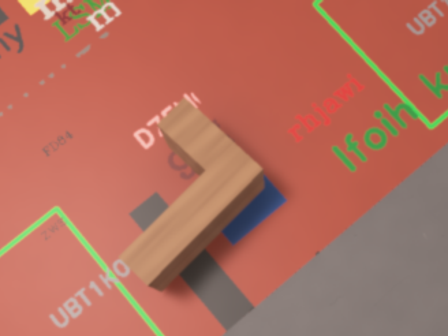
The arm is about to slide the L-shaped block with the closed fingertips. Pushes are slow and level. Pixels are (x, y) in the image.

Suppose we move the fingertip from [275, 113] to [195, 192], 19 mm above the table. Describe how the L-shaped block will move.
It slides along with almost no turn.
